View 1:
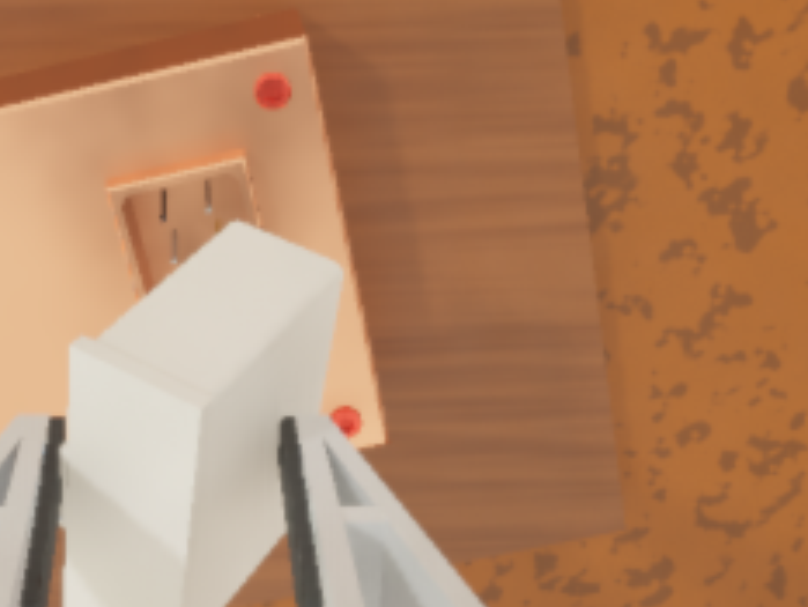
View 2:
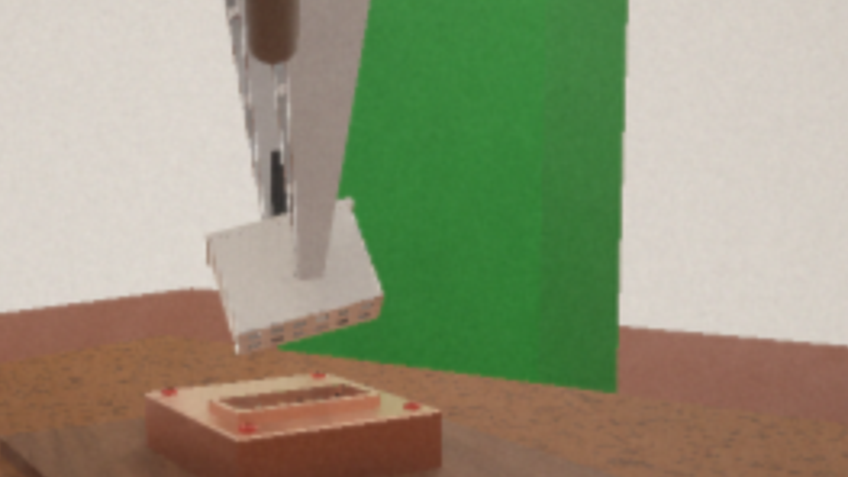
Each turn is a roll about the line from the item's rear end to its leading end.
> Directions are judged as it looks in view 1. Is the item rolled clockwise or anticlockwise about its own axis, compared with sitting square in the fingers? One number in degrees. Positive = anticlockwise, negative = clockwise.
-4
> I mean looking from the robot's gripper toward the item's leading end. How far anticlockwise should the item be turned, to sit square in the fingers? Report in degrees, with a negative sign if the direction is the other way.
4
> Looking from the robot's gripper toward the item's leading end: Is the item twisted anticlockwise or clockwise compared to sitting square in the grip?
Clockwise
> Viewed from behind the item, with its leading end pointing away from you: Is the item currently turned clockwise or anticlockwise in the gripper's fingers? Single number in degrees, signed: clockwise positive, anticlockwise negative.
4
